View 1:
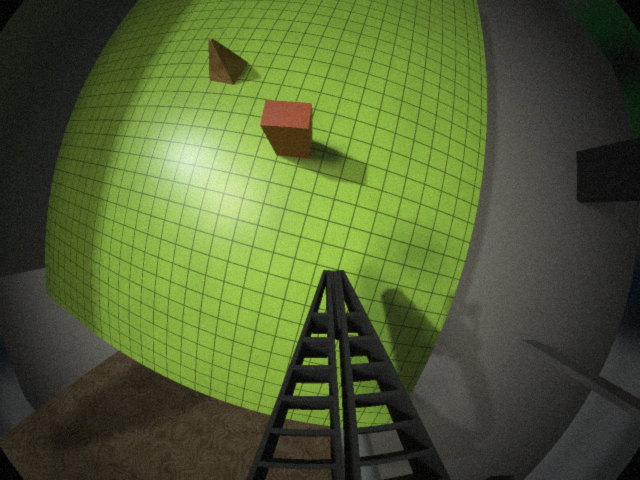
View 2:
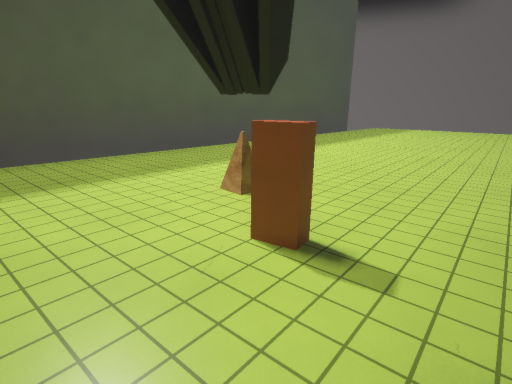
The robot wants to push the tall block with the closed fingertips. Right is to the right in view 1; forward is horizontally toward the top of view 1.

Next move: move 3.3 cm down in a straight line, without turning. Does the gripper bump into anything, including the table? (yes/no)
no
